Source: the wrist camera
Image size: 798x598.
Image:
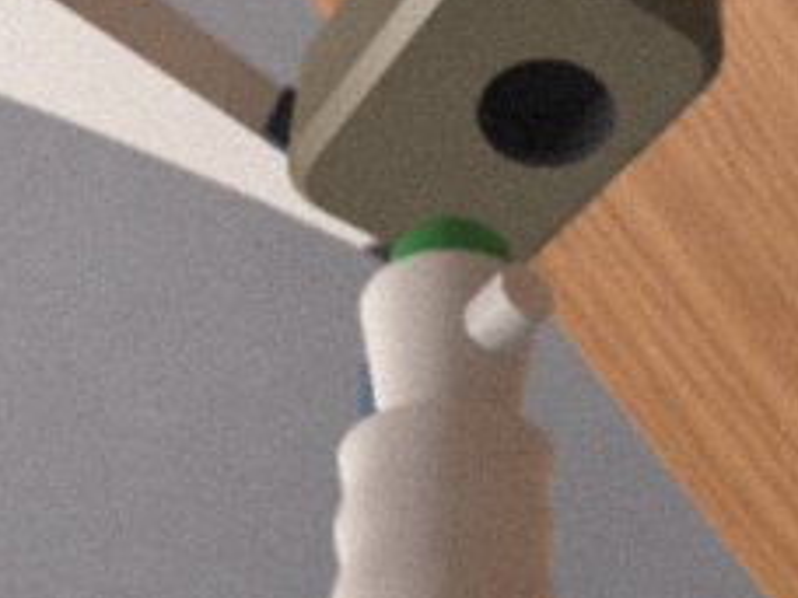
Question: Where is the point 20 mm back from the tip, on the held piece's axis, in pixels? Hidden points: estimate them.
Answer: [448, 439]
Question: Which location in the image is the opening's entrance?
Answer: [546, 115]
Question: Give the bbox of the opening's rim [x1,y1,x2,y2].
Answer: [482, 63, 610, 163]
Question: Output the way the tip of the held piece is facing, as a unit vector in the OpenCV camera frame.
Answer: [0.02, -0.89, 0.45]
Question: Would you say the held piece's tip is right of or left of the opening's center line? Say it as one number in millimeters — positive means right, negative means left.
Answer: -7.9
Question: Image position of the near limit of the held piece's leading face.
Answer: [453, 217]
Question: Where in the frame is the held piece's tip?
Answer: [452, 257]
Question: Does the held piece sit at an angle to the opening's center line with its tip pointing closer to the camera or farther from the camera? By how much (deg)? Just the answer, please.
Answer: 1° closer
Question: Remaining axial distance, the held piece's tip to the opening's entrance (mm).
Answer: 18.6 mm
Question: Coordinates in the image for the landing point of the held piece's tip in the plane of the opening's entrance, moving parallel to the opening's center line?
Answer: [463, 110]
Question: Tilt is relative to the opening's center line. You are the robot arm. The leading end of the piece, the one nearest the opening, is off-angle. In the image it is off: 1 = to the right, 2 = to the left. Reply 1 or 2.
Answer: 2
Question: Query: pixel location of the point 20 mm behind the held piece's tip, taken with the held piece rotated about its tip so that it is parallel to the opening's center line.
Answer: [438, 436]
